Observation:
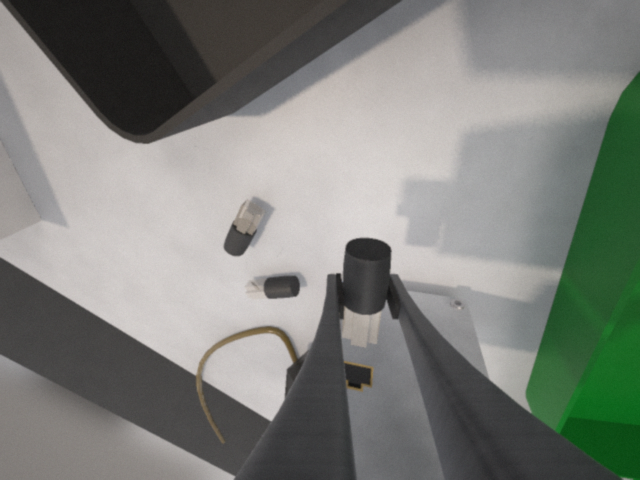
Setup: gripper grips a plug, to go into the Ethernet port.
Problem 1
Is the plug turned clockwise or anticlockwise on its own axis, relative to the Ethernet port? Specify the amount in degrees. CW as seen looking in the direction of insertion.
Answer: 0 degrees
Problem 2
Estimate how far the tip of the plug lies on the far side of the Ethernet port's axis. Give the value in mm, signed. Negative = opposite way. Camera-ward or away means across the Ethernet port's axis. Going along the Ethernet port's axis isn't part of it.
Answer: 0.0
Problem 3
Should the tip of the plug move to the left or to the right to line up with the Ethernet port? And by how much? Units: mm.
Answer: 0.0 mm
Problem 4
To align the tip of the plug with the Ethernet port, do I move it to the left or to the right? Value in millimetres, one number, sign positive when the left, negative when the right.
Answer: 0.0
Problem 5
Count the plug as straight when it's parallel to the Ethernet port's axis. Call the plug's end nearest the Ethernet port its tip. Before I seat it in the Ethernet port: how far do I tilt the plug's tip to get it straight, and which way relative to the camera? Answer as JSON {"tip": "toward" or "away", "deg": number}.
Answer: {"tip": "away", "deg": 7}
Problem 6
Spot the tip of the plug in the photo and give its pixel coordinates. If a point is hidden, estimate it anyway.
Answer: [360, 333]
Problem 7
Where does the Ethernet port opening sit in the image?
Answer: [356, 373]
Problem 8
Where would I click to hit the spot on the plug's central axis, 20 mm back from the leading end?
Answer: [364, 287]
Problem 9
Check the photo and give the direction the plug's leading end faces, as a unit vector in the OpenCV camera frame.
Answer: [0.00, 0.89, 0.46]
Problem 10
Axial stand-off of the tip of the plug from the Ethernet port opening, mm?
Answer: 26.5 mm
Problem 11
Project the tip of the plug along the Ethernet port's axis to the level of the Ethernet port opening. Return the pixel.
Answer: [356, 373]
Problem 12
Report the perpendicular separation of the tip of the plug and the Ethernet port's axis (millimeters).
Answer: 0.0
